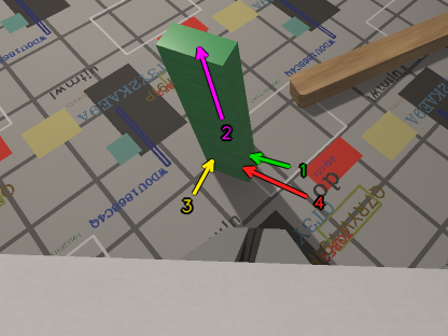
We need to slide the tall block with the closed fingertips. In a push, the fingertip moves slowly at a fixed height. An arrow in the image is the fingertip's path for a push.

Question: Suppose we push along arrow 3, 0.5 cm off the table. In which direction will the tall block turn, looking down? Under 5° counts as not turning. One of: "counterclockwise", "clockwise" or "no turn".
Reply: clockwise
